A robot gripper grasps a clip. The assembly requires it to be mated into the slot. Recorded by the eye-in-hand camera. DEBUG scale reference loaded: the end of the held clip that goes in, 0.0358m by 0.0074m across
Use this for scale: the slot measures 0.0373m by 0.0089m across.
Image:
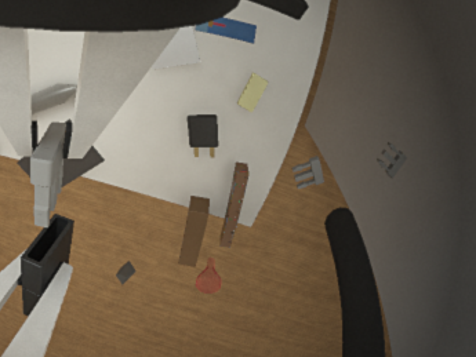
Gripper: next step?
Twist the clip 14° clockwise, as seen from its tail end. Shift the clip 1.1 mm right and 5.2 mm toward the camera. Then guide it straight in.
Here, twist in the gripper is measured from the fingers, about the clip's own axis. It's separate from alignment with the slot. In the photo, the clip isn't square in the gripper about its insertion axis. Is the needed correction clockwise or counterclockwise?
Counterclockwise
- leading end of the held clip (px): (48, 206)
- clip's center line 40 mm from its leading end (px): (51, 142)
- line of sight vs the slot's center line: 43°
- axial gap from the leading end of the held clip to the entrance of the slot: 19.6 mm
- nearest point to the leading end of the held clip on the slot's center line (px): (50, 212)
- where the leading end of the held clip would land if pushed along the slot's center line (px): (47, 231)
